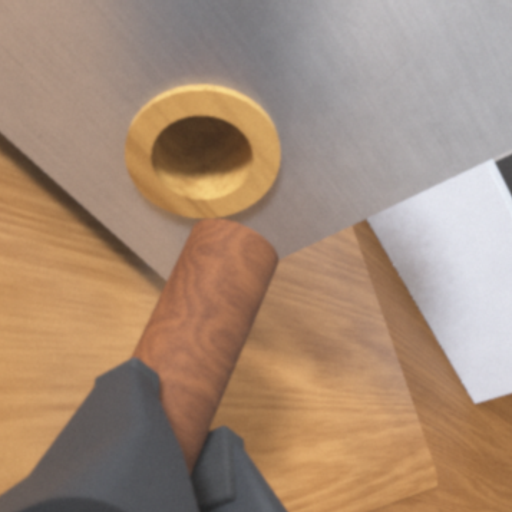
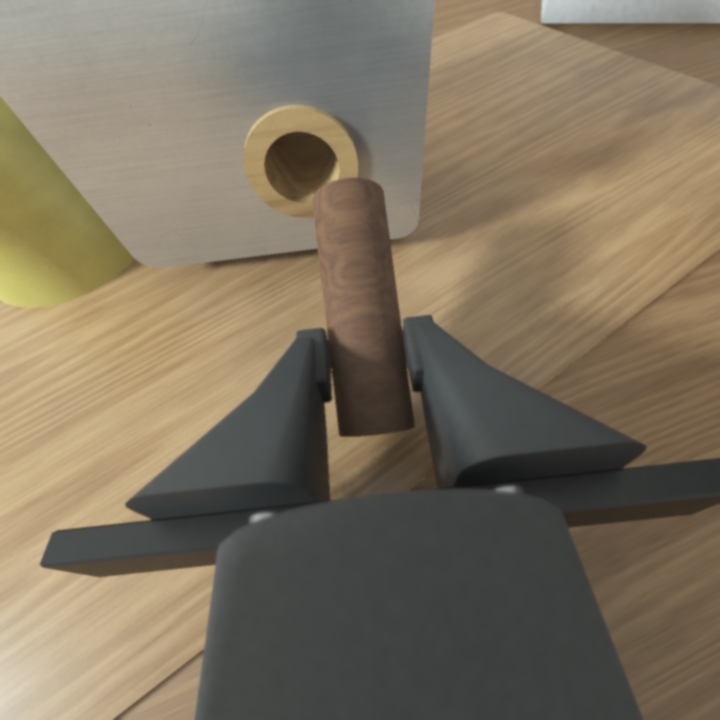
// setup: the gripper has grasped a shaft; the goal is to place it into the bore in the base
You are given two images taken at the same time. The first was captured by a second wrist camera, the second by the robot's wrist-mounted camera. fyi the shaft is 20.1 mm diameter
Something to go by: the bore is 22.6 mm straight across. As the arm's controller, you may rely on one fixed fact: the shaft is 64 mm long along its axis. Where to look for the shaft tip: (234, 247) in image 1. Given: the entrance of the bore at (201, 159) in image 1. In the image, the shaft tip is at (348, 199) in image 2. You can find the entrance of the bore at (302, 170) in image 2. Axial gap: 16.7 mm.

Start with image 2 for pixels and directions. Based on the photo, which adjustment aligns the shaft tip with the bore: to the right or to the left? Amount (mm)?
13 mm left

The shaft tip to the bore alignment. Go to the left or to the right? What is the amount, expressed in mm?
13 mm left

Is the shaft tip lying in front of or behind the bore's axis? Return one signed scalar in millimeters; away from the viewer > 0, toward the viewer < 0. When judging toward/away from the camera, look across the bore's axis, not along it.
-2

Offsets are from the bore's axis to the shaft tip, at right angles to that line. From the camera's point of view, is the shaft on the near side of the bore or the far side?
The near side.

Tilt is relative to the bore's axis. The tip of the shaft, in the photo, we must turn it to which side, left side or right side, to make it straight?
right

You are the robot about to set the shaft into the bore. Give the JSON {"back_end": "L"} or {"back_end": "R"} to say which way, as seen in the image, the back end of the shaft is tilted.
{"back_end": "R"}

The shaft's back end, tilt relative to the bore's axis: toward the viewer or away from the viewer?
Away
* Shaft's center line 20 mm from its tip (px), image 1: (199, 326)
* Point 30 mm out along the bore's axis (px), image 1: (193, 256)
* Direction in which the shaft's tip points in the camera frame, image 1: [0.40, -0.86, 0.32]
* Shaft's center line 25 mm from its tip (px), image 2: (359, 285)
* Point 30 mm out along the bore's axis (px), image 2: (303, 238)
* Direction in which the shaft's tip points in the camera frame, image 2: [-0.12, -0.99, 0.10]
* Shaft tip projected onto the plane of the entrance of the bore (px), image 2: (344, 164)
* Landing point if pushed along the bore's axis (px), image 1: (236, 196)
